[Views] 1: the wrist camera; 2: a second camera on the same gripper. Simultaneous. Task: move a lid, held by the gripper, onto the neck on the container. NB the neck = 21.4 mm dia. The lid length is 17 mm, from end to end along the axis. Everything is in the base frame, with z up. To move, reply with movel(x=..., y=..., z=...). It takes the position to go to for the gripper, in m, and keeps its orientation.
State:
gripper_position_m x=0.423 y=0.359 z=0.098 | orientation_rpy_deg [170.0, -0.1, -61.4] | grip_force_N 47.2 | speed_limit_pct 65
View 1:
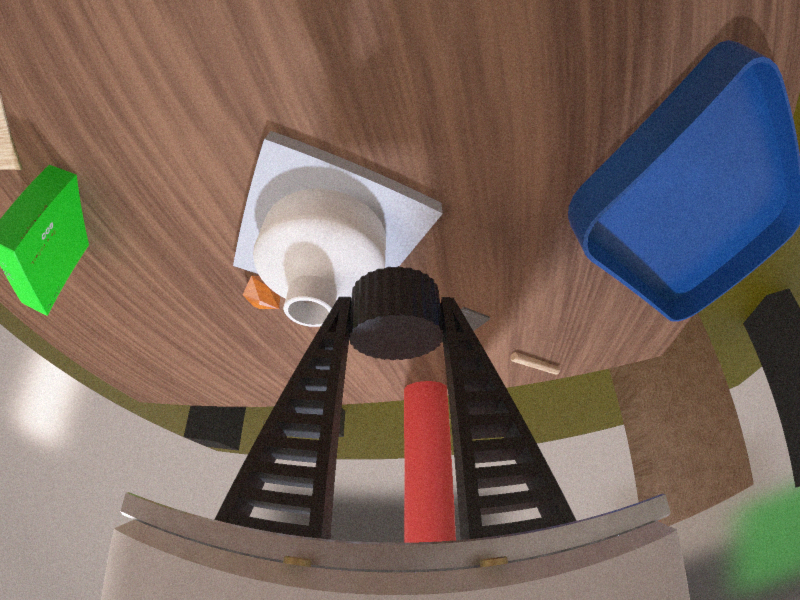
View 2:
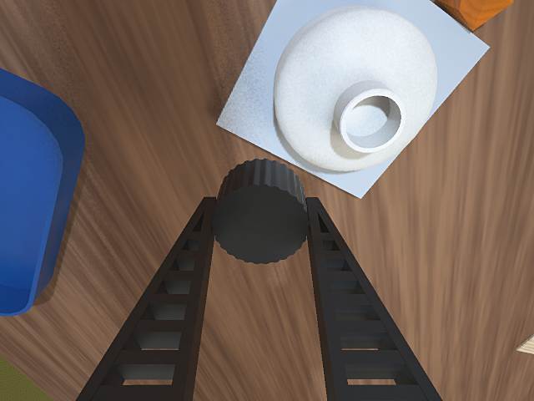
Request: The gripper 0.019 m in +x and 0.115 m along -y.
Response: movel(x=0.442, y=0.244, z=0.098)
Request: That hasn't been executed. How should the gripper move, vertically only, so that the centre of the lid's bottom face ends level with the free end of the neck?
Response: movel(x=0.423, y=0.359, z=0.090)
